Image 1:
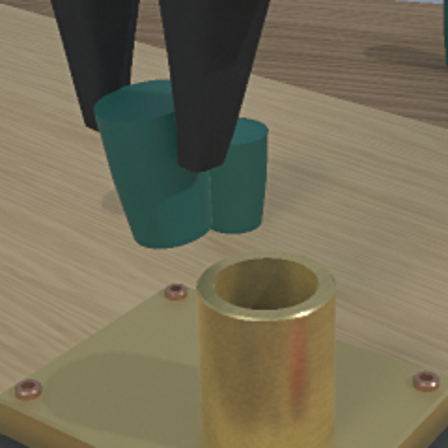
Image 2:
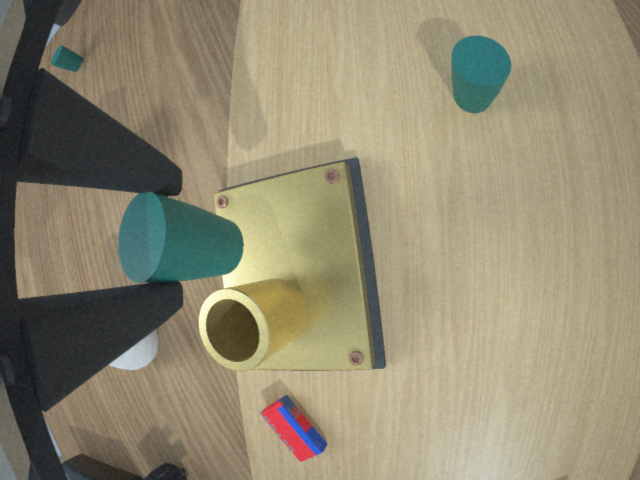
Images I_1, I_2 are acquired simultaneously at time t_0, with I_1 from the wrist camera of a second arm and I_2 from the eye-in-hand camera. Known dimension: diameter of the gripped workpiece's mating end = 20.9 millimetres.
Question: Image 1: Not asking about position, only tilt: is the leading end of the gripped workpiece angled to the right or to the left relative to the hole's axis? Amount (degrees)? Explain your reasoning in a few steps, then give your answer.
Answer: Leading end at [173, 228]
30 mm back along its center line: [146, 102]
If it were straight, that would be at [167, 99]
The difference has a component of 20.9 px to the left
At about 4.81 px/mm, that's 20.9 / 4.81 = 4.3 mm
Its tail end leans asin(4.3 / 30) = 8° that way, so its leading end points to the right
Answer: Right, 8°

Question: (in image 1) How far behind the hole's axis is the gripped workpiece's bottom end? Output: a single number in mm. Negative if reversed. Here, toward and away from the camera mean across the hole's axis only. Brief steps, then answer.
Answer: Image 1: leading end at [173, 228], hole at [266, 283]
Image 2: leading end at [222, 247], hole at [231, 331]
Let g be the gap along the axis, d the offset away from image 1's camera, and s the offset to the right in image 1
s ≈ -19.2 mm
In image 1 it looks 11.9 mm out along the axis: 0.87 g + 0.49 d + 0.02 s = 11.9
In image 2 it looks -7.1 mm out along the axis: 0.61 g - 0.74 d - 0.28 s = -7.1
Solving: g = 3.2 mm, d = 19.5 mm
Answer: 19.5

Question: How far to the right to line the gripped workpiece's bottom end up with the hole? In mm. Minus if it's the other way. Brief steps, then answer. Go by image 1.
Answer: Leading end at [173, 228], hole at [266, 283]
Gap along the axis ≈ 3.3 mm
Pushed straight in, it lands at [173, 242]
Its miss has a component of 91.2 px to the left
Scale that way ≈ 4.75 px/mm
Offset = 91.2 / 4.75 = 19.2 mm
Answer: 19.2
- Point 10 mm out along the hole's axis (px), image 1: [265, 239]
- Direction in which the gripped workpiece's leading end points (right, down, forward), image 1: [0.15, 0.92, 0.36]
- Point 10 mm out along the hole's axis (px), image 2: [212, 338]
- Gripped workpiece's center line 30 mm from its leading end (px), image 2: [141, 236]
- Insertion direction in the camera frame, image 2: [0.30, 0.01, 0.95]
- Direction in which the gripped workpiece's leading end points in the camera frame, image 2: [0.41, 0.10, 0.91]
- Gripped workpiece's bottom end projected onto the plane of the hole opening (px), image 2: [228, 247]

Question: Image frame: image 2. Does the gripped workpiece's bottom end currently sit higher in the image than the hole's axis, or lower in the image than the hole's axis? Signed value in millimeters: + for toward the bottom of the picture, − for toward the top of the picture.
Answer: -26.6
